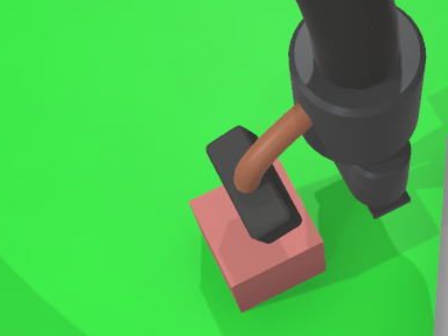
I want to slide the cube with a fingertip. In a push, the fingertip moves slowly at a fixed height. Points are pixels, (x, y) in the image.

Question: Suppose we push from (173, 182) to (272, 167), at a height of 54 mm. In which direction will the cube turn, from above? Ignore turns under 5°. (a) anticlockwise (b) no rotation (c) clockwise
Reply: c

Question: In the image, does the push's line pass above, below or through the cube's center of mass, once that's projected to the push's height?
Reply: Above it

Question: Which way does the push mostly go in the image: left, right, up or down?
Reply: right
